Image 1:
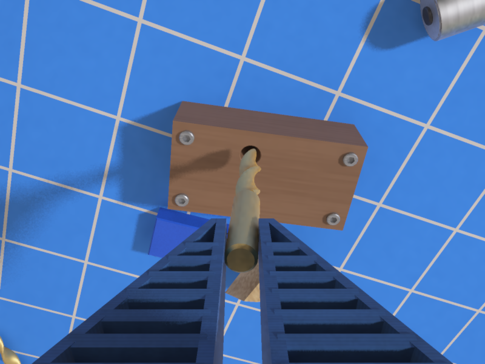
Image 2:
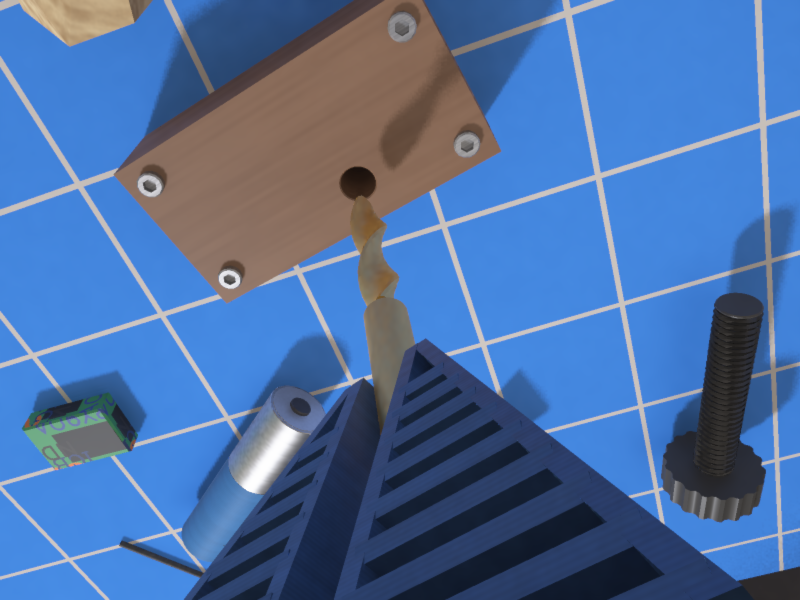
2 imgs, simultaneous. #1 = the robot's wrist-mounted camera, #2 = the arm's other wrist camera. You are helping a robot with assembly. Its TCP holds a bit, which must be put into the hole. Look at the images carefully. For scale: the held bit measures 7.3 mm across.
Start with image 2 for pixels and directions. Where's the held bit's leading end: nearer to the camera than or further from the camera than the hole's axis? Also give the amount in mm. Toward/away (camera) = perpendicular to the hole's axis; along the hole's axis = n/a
further, 2.3 mm
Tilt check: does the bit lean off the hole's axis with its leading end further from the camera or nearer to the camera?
nearer
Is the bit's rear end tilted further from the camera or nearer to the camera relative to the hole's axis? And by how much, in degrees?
further, 3 deg
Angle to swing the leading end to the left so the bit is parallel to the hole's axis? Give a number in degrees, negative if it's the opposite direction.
-5
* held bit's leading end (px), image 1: [251, 157]
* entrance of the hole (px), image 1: [250, 155]
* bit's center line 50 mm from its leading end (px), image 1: [244, 226]
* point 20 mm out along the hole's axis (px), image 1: [250, 180]
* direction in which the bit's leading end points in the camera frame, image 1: [0.05, -0.39, 0.92]
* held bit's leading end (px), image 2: [365, 210]
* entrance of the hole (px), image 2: [358, 183]
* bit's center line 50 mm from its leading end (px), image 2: [396, 372]
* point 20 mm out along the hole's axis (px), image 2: [357, 225]
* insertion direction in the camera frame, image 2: [-0.04, -0.54, 0.84]
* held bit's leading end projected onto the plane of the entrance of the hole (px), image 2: [365, 193]
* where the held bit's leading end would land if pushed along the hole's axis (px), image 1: [251, 148]
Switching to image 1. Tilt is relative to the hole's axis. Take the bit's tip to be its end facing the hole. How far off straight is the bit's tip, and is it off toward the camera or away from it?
6°, away from the camera
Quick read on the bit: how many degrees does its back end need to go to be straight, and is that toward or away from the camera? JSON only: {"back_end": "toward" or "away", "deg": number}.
{"back_end": "away", "deg": 6}
